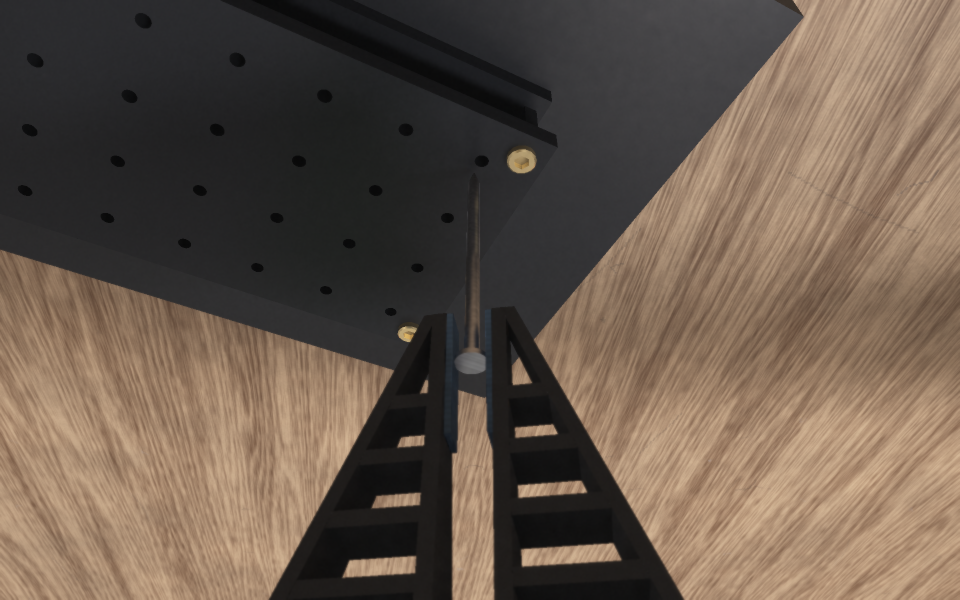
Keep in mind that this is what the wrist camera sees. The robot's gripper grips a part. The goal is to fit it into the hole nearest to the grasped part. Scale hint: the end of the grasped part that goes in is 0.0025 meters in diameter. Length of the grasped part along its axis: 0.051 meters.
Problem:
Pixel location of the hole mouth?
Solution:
[481, 161]
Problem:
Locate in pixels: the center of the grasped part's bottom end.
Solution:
[474, 173]
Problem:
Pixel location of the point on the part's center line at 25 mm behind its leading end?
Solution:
[473, 253]
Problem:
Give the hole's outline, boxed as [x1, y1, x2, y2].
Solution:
[474, 155, 488, 167]
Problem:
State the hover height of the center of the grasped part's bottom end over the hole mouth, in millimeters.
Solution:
1.0
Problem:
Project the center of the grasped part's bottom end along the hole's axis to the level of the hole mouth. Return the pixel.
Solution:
[474, 170]
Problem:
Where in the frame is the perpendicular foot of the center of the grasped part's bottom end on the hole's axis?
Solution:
[481, 164]
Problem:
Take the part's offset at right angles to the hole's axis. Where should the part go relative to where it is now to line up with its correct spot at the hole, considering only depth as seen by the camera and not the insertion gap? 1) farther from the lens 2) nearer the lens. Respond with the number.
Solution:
2
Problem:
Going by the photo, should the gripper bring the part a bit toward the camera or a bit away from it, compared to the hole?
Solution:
A bit toward the camera, 2.4 mm.
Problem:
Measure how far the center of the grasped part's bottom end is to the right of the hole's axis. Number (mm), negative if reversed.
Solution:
-1.6
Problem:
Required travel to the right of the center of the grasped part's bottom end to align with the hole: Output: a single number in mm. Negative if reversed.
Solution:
1.6
